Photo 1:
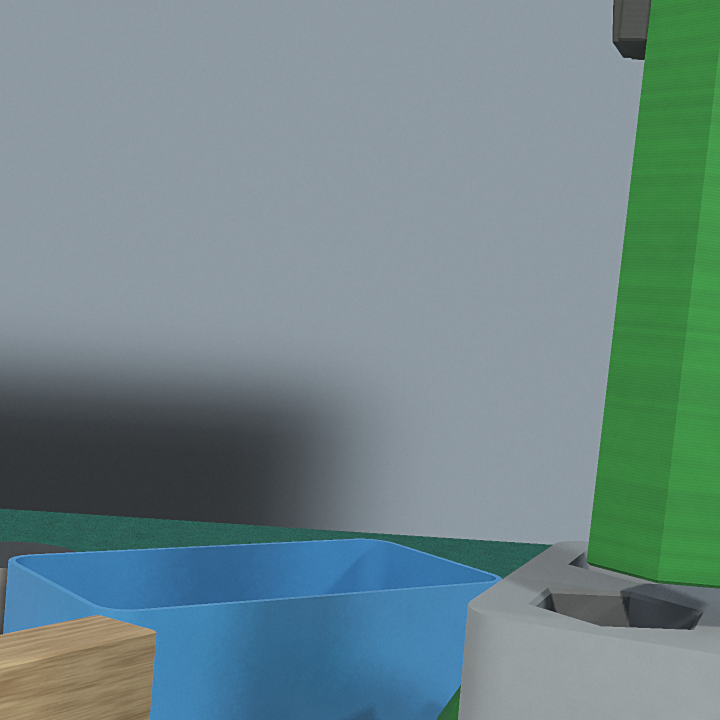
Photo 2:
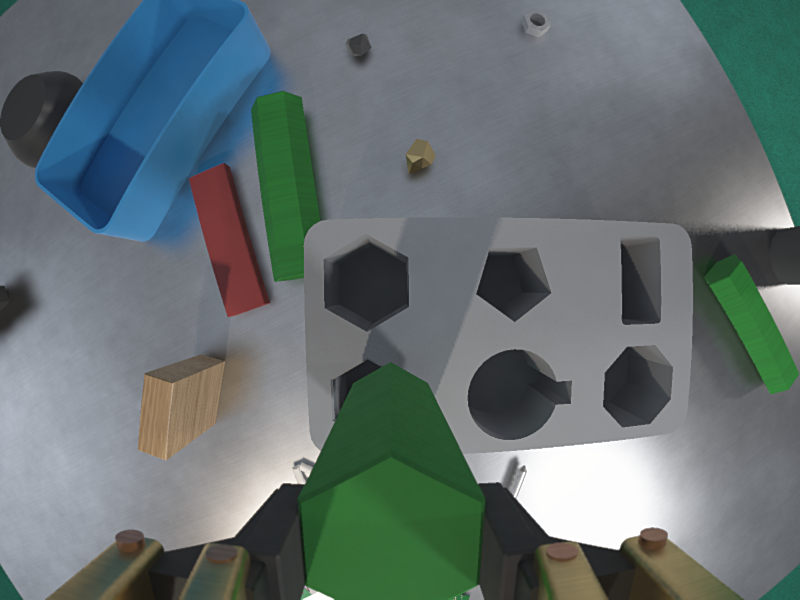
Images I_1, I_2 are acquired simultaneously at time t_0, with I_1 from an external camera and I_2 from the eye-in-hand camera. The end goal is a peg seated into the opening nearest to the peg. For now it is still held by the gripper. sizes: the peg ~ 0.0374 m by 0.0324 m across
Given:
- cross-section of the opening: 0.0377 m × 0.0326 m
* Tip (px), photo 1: [669, 572]
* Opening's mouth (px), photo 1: [616, 607]
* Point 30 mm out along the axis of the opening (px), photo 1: [629, 469]
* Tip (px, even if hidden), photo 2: [390, 403]
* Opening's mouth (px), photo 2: [368, 399]
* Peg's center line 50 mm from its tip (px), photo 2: [390, 435]
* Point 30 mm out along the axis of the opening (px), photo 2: [363, 417]
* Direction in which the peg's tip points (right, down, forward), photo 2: [-0.02, 0.01, 1.00]
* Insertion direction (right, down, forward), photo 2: [0.00, -0.02, 1.00]
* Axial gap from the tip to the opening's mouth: 9.1 mm
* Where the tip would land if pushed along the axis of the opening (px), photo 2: [391, 398]
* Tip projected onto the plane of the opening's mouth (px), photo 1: [665, 614]

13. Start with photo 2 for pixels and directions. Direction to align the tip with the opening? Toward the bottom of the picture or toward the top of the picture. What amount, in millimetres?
Down, 0.6 mm

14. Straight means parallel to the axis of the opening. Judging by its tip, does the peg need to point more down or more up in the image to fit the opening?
up

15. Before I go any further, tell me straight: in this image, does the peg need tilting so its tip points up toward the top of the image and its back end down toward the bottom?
Yes

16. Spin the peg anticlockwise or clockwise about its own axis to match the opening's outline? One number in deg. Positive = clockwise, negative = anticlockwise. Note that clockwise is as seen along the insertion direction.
-1

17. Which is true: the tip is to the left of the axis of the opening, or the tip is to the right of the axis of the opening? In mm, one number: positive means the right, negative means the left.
+10.3

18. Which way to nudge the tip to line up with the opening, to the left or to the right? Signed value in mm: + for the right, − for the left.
-10.3

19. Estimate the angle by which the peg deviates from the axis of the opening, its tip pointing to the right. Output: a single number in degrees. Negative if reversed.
-1

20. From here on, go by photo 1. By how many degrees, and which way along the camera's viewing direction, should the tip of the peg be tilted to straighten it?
2° away from the camera

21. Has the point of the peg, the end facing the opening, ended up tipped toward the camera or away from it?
Toward the camera
